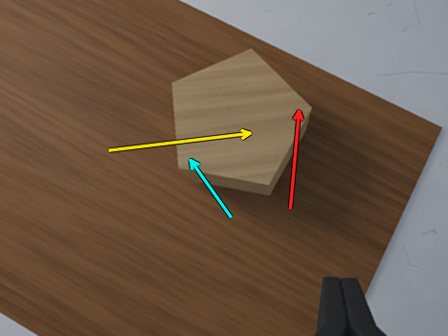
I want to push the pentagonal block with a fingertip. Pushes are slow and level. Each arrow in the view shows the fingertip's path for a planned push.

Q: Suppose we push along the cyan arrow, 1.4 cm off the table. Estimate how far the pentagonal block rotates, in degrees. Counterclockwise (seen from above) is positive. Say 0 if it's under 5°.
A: -26

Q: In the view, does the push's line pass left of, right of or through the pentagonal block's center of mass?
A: Left of it

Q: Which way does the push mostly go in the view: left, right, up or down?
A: up

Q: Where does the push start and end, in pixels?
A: From (230, 216) to (190, 160)
